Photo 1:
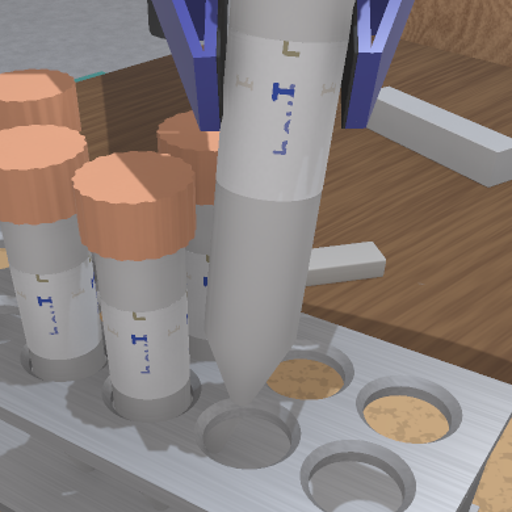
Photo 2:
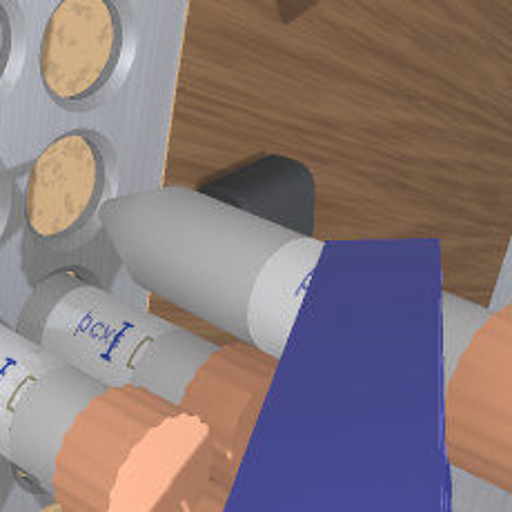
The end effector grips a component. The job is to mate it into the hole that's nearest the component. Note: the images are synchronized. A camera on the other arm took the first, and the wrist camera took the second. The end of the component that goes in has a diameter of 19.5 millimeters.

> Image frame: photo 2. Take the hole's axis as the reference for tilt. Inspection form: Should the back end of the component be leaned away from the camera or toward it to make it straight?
The back end should be leaned 7° away from the camera.
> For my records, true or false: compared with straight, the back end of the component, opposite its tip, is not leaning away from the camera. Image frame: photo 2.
True
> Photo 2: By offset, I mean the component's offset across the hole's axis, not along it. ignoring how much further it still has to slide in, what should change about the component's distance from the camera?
make it closer
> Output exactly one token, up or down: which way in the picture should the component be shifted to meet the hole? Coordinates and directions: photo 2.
up
